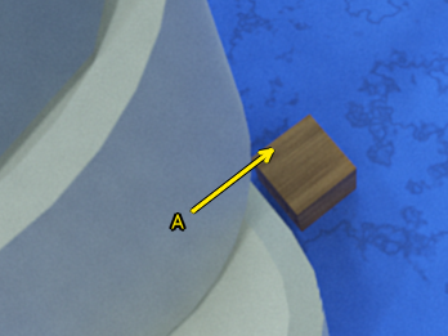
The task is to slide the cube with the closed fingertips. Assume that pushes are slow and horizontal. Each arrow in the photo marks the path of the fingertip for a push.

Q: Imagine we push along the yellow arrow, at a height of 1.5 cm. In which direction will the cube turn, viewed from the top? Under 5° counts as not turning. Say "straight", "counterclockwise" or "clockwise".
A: clockwise
